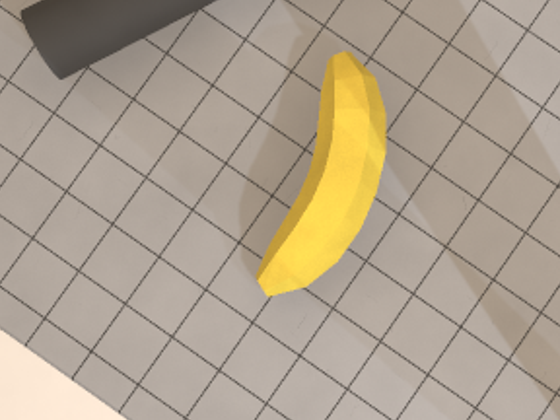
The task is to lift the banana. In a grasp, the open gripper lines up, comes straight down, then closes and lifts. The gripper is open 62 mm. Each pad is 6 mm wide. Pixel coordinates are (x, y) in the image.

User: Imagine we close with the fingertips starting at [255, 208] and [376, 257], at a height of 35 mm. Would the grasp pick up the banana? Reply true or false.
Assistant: false
